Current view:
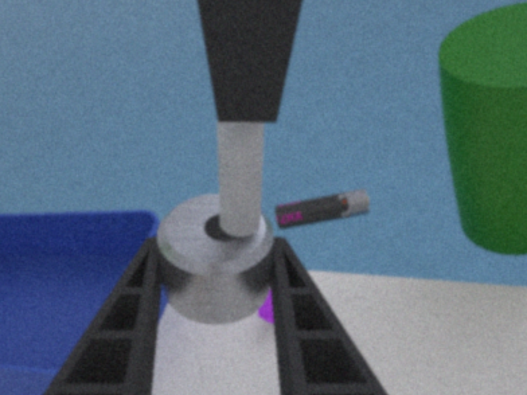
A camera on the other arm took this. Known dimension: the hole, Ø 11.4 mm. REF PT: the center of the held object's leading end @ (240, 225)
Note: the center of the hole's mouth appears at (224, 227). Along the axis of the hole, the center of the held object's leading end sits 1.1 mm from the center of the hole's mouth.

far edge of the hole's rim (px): (224, 213)
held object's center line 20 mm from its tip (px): (240, 166)
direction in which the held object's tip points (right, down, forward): [0.02, 0.68, 0.74]
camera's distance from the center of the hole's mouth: 16.6 cm
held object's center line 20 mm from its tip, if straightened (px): (241, 166)
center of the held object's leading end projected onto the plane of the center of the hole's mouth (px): (240, 227)
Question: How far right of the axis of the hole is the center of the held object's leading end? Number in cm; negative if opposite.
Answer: +0.44
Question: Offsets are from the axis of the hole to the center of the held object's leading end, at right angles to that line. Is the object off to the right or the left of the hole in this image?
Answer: The right
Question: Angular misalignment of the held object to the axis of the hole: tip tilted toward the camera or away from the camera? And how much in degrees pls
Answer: 0 degrees
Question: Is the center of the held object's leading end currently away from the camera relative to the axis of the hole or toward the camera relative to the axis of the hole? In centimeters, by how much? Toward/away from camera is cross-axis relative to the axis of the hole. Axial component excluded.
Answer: toward, 0.03 cm
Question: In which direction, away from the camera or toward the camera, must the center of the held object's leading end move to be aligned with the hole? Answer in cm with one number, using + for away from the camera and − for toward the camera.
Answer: +0.03
